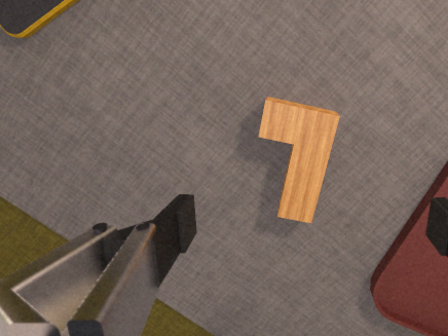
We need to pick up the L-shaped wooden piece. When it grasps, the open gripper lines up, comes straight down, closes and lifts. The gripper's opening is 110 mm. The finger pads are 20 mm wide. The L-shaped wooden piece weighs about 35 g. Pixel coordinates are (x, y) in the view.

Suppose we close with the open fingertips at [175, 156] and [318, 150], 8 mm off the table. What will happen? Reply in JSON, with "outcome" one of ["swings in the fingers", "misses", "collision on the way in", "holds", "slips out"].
{"outcome": "collision on the way in"}
